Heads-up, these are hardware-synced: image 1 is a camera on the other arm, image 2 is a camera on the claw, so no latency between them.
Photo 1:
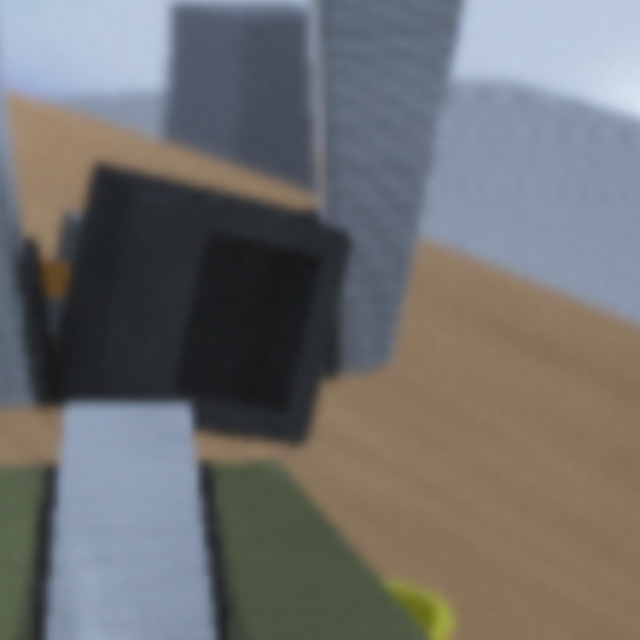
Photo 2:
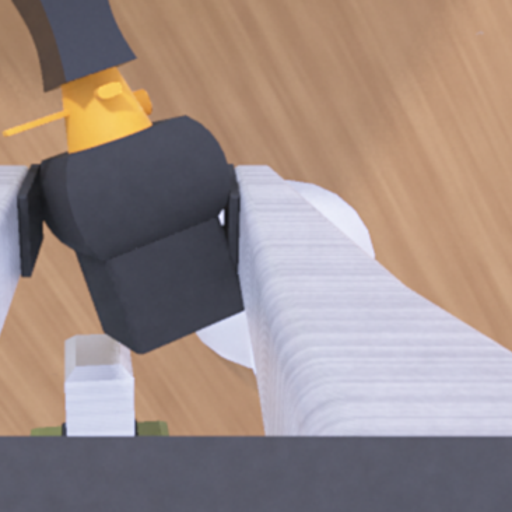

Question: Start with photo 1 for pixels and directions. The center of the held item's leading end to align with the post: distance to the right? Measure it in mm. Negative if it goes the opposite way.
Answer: -12.9

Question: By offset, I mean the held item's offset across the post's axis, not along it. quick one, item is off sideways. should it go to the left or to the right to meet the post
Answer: to the left

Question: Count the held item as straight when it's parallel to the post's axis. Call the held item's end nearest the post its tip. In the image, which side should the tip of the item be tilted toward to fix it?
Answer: Left
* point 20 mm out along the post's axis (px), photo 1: [127, 390]
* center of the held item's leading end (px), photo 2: [173, 321]
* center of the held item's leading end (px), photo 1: [248, 323]
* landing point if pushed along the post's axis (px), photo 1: [257, 359]
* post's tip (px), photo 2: [97, 349]
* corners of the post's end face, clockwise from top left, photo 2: [75, 335], [118, 333], [121, 364], [75, 366]
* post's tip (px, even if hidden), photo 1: [128, 470]

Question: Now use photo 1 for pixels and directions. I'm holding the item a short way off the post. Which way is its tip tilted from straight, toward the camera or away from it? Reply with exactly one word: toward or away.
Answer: toward

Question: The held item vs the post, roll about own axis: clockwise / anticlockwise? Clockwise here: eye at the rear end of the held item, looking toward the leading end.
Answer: anticlockwise

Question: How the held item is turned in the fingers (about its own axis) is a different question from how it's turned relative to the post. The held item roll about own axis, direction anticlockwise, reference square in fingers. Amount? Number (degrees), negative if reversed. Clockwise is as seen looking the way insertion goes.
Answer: 19

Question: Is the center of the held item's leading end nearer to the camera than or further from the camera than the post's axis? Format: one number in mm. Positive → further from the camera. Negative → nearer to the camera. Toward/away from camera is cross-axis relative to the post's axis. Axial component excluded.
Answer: -9.6

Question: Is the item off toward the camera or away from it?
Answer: toward
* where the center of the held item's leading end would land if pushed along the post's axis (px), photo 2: [173, 377]
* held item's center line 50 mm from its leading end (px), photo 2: [66, 13]
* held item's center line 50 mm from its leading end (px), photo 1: [101, 286]

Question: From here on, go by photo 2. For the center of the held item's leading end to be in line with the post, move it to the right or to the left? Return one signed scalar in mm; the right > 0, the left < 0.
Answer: -12.4

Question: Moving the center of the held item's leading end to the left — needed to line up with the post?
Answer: yes
